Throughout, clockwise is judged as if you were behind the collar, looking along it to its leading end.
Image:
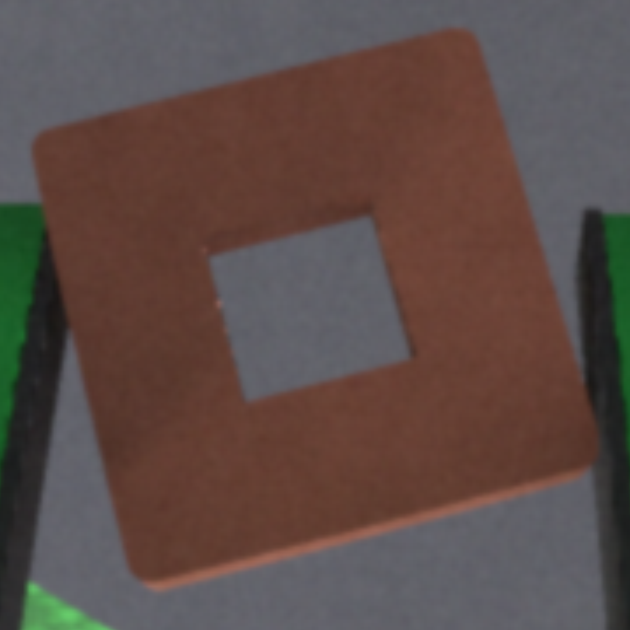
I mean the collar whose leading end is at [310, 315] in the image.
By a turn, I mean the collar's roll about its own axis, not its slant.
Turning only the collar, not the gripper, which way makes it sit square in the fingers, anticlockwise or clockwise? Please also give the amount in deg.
16 degrees clockwise
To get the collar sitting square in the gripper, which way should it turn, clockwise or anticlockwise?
clockwise
